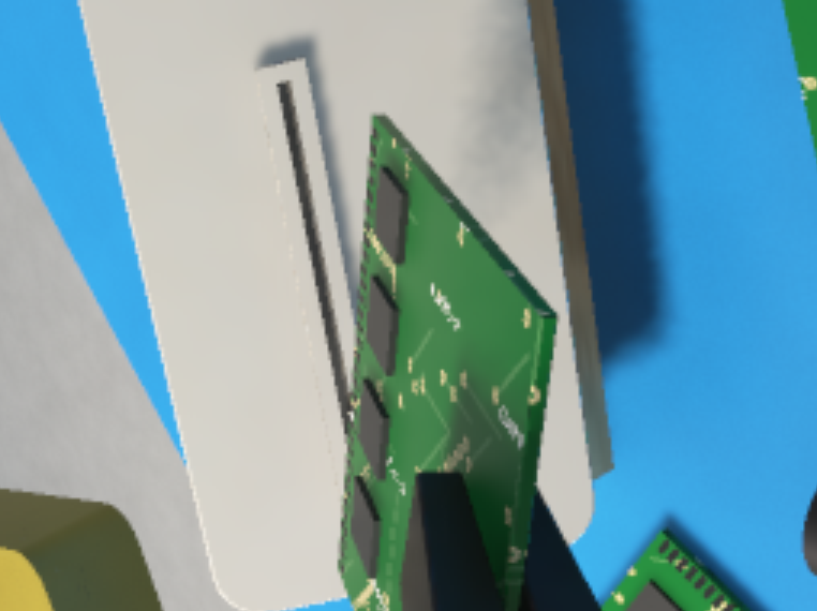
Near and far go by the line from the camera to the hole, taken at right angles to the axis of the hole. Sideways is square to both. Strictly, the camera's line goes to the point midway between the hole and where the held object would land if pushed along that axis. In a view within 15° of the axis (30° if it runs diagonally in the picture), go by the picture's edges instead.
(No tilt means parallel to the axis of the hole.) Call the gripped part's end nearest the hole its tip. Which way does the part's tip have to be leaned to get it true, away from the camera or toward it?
Away
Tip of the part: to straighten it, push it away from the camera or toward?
Away
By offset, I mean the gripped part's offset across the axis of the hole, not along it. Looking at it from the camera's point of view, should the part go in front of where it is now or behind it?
front
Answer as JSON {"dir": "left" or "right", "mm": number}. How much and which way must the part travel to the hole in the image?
{"dir": "left", "mm": 0.8}
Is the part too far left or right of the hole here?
right
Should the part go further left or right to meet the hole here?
left
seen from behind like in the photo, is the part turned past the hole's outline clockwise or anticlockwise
clockwise
